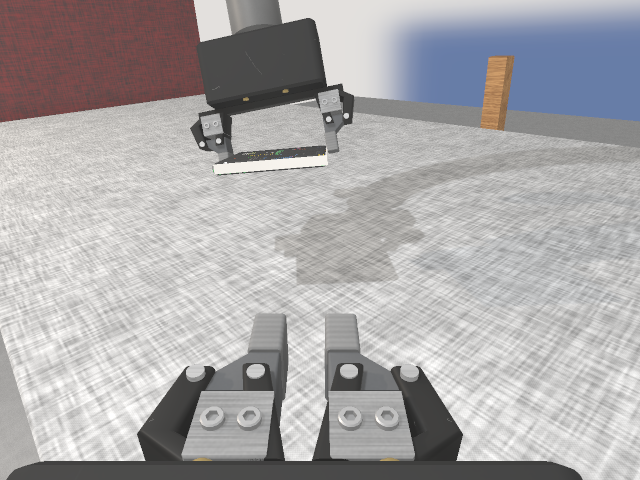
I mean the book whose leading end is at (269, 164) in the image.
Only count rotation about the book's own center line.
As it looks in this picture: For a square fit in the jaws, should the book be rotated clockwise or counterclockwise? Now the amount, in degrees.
6° counterclockwise

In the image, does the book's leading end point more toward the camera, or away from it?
Toward
